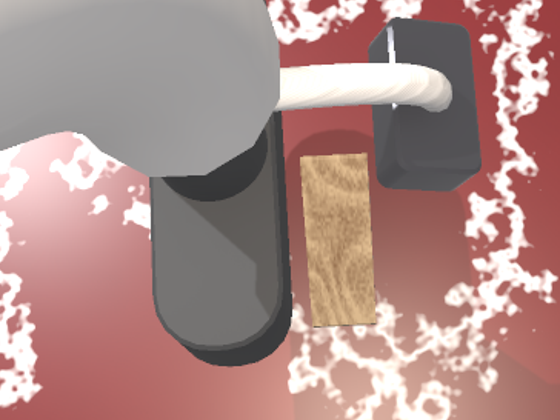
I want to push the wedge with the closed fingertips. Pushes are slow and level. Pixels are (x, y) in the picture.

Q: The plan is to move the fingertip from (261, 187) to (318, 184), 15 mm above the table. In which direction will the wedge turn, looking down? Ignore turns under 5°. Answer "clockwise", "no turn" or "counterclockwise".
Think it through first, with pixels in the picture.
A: In the picture, it goes mostly right.
The center of mass is at (338, 225).
The push's line passes above the center of mass.
Pushing right, above the center of mass, turns it clockwise.
Answer: clockwise
